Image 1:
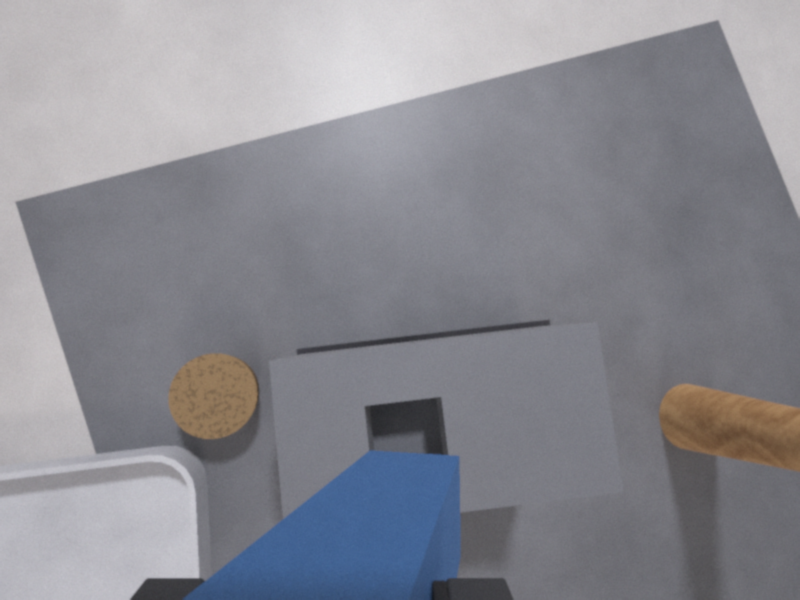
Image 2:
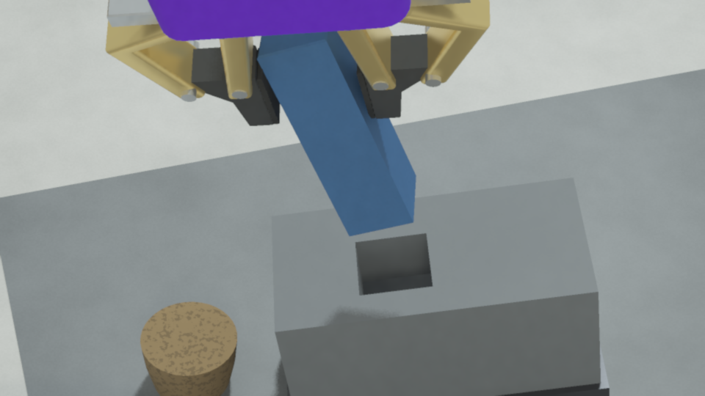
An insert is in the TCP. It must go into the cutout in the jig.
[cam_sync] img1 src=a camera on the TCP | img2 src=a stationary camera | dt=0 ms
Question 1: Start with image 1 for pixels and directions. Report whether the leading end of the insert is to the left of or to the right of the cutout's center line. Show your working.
Tip at [414, 500], cutout at [407, 440]
Gap along the axis ≈ 33.1 mm
Pushed straight in, it lands at [409, 458]
Its miss has a component of 2.2 px to the right
Scale that way ≈ 3.18 px/mm
Offset = 2.2 / 3.18 = 0.7 mm
=> right
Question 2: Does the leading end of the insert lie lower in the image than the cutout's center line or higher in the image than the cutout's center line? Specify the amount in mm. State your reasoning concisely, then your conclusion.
Tip at [414, 500], cutout at [407, 440]
Gap along the axis ≈ 33.1 mm
Pushed straight in, it lands at [409, 458]
Its miss has a component of 17.7 px toward the bottom of the picture
Scale that way ≈ 3.27 px/mm
Offset = 17.7 / 3.27 = 5.4 mm
=> 5.4 mm lower
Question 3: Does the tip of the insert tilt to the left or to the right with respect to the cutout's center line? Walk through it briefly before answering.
Tip at [414, 500]
30 mm back along its center line: [378, 563]
If it were straight, that would be at [421, 572]
The difference has a component of 42.7 px to the left
At about 6.11 px/mm, that's 42.7 / 6.11 = 7.0 mm
Its tail end leans asin(7.0 / 30) = 13° that way, so its tip points to the right
=> right
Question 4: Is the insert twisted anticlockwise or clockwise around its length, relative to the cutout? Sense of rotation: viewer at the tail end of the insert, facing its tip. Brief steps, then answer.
Across its tip, its midline runs from [372, 496] to [457, 503]
Matched to the cutout, that would run from [372, 501] to [457, 498]
So it's rolled about 7° clockwise
=> clockwise
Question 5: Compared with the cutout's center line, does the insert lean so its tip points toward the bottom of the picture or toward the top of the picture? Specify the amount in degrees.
2° down
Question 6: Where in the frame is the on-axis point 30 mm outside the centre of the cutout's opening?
[410, 471]
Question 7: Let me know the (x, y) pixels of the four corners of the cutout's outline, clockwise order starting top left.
[364, 405], [441, 396], [451, 476], [372, 485]
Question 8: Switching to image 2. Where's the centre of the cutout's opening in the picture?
[393, 263]
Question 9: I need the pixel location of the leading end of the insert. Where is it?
[383, 207]
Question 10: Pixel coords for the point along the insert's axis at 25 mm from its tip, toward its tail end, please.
[356, 151]
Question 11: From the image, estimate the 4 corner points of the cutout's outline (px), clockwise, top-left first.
[355, 242], [426, 233], [432, 286], [359, 295]
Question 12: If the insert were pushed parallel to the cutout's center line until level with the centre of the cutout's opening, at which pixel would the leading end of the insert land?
[394, 275]
